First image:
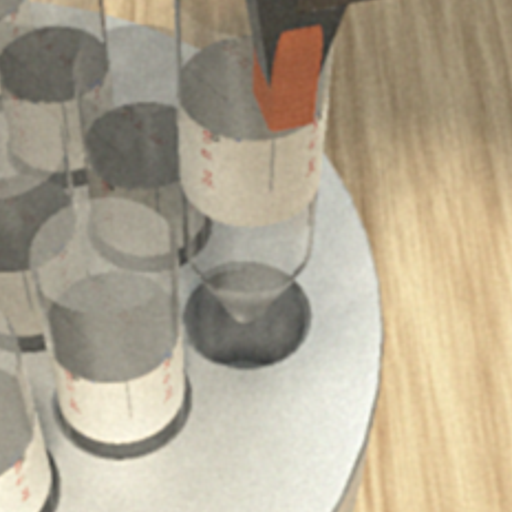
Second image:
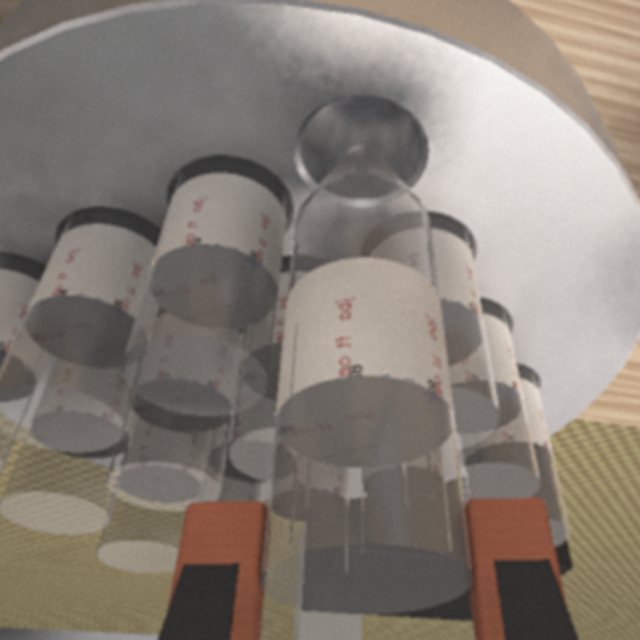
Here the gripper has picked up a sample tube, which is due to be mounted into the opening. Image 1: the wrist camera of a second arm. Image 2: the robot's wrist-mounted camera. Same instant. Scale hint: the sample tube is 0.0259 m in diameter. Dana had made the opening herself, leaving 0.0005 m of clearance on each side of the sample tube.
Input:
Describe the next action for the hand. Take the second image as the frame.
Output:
It's lined up and straight, so guide it straight in.
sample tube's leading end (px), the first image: (245, 310)
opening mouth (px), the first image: (244, 313)
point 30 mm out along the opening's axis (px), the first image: (247, 223)
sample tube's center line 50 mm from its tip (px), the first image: (250, 147)
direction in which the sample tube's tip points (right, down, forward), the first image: [0.04, 0.59, 0.81]
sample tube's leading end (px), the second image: (361, 157)
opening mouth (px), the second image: (361, 155)
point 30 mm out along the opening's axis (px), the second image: (362, 253)
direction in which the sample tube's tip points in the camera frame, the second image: [-0.01, -0.73, 0.68]
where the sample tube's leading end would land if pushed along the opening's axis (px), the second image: (361, 154)
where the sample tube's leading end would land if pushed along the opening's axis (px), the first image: (245, 313)
